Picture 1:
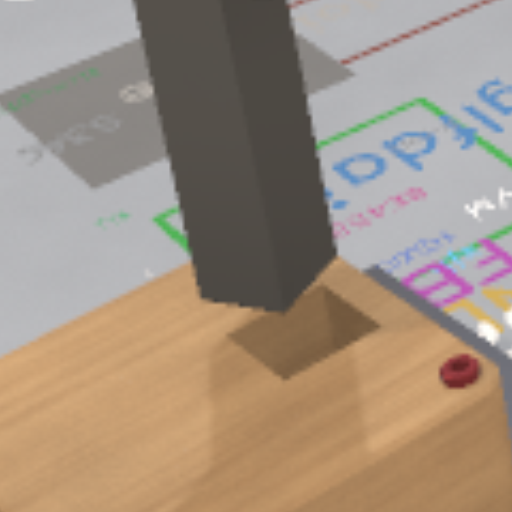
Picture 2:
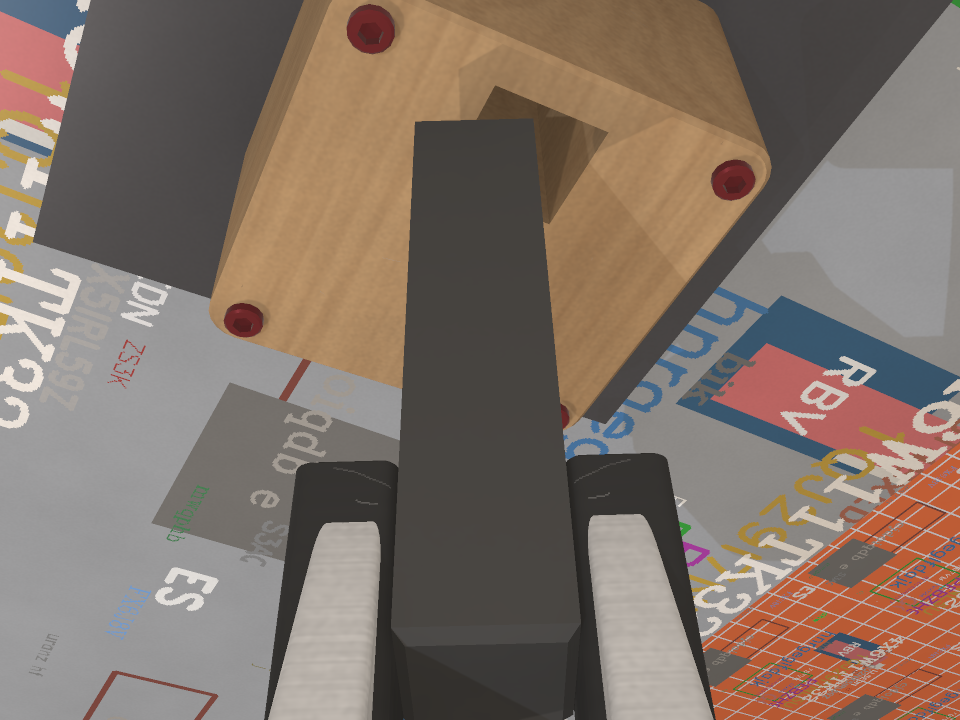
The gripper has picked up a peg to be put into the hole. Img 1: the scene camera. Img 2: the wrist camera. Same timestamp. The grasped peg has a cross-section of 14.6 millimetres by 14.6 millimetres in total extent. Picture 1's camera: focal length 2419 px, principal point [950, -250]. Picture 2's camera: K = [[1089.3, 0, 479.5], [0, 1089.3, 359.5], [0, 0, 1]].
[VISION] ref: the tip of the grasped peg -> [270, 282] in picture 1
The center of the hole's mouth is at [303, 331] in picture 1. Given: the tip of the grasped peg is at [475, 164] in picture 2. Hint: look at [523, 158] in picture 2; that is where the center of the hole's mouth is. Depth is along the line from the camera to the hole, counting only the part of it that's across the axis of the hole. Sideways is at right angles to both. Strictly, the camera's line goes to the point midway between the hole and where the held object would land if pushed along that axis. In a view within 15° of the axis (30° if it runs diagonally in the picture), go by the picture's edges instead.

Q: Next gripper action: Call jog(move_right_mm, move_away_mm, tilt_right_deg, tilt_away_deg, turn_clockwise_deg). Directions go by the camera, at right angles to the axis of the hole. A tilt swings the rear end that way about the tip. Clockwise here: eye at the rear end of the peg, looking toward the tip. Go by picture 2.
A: jog(6.4, 3.3, 0, 0, 27)
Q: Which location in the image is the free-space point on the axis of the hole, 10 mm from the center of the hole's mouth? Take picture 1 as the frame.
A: [292, 275]
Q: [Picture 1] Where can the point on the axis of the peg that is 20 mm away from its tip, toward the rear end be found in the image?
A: [247, 170]
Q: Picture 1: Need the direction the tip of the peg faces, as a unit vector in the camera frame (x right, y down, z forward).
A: [0.06, 0.92, 0.40]
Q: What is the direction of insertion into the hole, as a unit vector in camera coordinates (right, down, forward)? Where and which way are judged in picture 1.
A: [0.06, 0.92, 0.40]
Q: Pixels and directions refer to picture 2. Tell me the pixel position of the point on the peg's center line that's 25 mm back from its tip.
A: [478, 292]
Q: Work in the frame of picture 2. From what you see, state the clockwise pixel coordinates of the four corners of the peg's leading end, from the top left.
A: [423, 123], [524, 121], [523, 203], [429, 205]
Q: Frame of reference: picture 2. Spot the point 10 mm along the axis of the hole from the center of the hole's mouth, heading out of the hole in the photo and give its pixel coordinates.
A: [527, 203]
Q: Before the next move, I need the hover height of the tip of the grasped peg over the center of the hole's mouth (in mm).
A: 5.5 mm
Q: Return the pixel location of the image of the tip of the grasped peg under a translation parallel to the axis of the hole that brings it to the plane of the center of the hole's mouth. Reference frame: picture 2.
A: [474, 140]
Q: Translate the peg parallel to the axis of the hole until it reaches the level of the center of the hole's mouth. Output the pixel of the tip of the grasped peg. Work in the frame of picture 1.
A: [277, 313]
